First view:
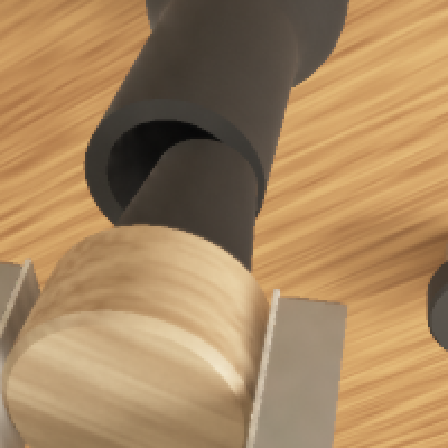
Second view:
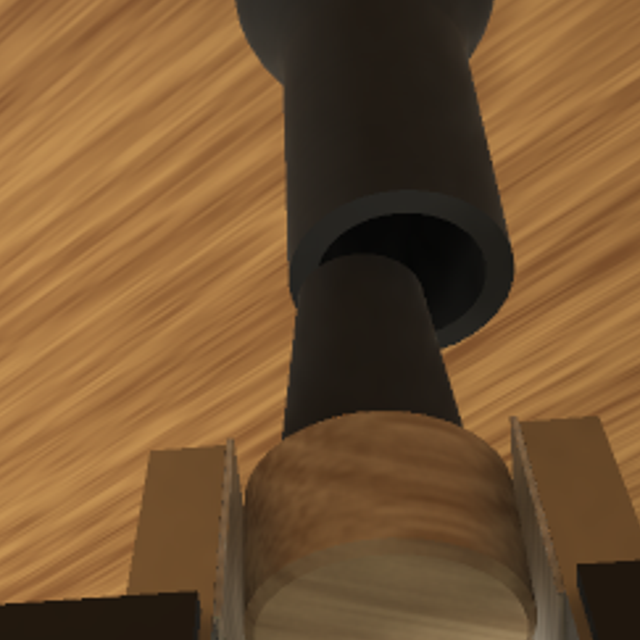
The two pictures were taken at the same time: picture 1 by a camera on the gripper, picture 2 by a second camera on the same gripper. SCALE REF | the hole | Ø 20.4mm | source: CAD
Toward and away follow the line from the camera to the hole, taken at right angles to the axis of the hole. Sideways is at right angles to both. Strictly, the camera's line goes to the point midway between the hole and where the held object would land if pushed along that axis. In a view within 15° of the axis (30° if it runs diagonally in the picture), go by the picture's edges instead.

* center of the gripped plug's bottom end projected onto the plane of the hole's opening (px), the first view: (208, 176)
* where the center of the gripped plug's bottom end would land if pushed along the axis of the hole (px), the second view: (359, 289)
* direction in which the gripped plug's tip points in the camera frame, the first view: [0.10, -0.53, 0.84]
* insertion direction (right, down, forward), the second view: [0.01, -0.63, 0.78]
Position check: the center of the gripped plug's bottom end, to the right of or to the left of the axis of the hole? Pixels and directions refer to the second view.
left
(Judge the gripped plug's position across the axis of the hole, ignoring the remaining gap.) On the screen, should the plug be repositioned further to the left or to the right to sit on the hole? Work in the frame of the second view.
It should be repositioned further to the right.
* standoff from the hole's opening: 2 mm
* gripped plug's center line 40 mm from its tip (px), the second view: (385, 586)
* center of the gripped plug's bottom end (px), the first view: (206, 183)
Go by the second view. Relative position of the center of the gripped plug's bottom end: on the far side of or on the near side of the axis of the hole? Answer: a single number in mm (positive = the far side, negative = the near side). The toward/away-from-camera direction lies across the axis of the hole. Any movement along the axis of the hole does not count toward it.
1
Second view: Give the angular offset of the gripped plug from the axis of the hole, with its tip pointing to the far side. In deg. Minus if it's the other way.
0
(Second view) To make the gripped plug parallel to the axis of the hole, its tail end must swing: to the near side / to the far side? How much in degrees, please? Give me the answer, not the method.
0°
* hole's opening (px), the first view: (174, 179)
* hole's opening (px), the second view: (400, 278)
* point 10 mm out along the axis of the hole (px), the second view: (408, 337)
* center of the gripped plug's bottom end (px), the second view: (360, 300)
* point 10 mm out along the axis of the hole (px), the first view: (158, 218)
